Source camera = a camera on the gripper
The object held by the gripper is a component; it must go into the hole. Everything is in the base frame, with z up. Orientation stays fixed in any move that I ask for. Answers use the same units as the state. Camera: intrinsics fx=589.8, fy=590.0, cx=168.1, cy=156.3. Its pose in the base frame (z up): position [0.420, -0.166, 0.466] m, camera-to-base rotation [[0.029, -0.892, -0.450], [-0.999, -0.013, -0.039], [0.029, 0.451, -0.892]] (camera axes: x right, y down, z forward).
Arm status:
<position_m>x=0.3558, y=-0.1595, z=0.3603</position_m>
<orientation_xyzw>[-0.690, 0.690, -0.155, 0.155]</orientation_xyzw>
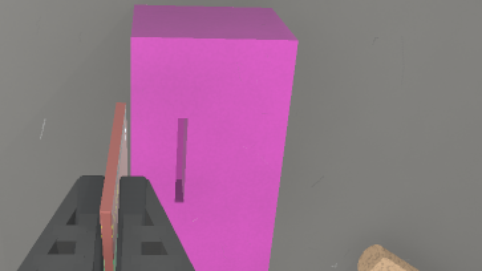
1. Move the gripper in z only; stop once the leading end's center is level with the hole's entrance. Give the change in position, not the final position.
x=0.0000, y=0.0000, z=-0.0129
